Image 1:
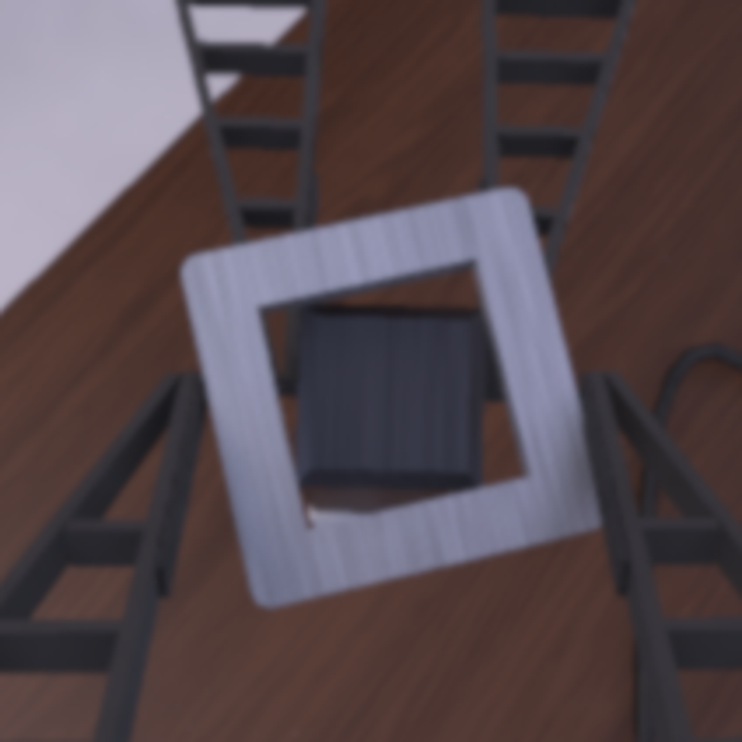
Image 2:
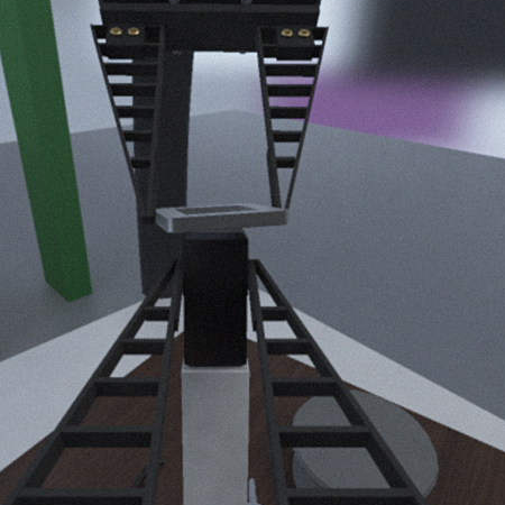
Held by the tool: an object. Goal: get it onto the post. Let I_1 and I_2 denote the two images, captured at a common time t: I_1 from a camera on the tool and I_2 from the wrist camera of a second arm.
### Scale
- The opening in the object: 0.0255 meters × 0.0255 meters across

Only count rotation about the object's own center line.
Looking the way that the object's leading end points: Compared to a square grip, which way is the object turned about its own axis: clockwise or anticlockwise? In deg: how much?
13.2° anticlockwise

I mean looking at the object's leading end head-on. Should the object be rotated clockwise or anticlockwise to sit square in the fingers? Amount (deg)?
13.2° anticlockwise

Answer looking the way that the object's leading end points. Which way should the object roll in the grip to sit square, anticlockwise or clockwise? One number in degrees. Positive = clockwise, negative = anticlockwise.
13.2

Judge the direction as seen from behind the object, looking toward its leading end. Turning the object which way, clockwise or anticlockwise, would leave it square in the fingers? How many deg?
13.2° clockwise
